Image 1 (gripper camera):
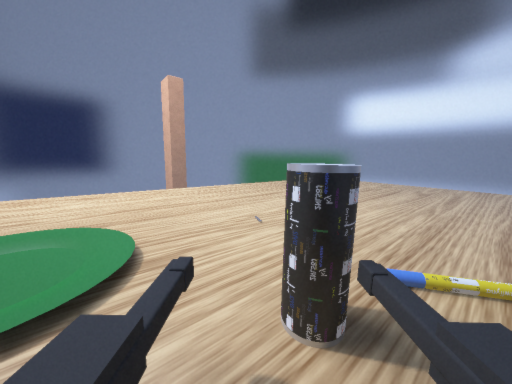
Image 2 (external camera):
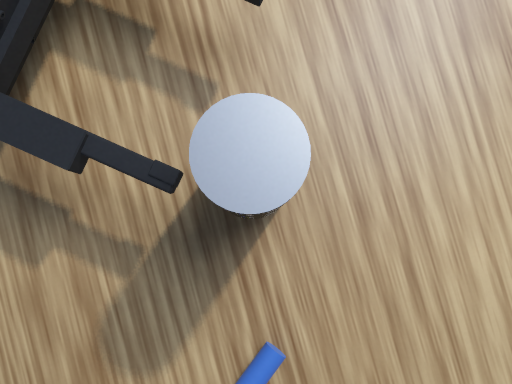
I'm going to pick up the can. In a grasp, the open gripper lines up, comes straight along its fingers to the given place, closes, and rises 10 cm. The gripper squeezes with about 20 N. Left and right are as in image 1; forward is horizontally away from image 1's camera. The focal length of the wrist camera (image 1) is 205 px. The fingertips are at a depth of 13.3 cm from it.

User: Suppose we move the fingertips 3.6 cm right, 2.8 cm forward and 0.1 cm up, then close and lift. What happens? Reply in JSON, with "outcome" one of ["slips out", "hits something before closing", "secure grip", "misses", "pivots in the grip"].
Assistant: {"outcome": "secure grip"}

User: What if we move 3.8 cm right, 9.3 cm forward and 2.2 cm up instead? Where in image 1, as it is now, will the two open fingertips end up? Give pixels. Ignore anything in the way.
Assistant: [254, 204] and [352, 206]

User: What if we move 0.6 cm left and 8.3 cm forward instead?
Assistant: [212, 225] and [313, 227]

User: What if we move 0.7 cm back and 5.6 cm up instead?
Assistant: [187, 181] and [372, 185]

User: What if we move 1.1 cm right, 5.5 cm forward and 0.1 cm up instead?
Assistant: [224, 235] and [340, 237]
